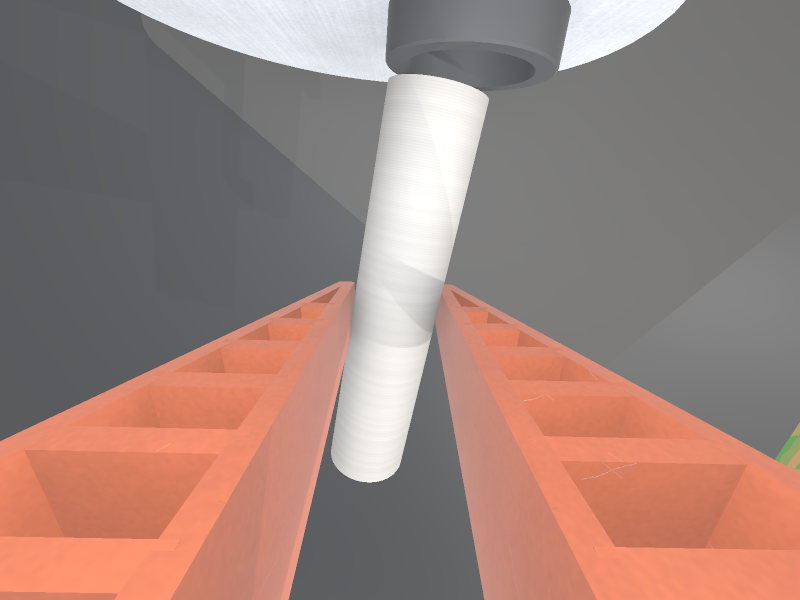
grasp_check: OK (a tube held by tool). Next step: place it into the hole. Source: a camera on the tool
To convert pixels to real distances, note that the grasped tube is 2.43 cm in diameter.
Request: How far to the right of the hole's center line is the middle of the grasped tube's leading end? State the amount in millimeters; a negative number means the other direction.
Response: -6
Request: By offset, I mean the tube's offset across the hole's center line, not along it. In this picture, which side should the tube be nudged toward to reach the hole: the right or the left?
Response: It should be nudged toward the right.
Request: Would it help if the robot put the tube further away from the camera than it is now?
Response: No
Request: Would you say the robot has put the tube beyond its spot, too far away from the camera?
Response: Yes
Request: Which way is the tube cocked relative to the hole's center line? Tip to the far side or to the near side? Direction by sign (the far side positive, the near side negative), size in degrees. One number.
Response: +1.4
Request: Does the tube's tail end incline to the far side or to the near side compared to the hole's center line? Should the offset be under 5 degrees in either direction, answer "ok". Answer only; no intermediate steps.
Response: ok
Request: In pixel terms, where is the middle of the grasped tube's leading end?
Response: (438,92)
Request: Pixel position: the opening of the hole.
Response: (468,71)
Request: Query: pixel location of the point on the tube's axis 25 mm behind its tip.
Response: (416,199)
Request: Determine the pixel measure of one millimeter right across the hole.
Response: 5.0
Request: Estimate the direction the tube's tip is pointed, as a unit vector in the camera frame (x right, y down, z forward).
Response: [0.19, -0.92, -0.33]
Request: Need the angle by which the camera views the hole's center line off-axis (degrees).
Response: 76.3 degrees
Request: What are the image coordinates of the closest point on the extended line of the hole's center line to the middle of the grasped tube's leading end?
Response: (467,79)
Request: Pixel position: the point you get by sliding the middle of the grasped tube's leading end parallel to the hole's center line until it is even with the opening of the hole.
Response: (438,85)
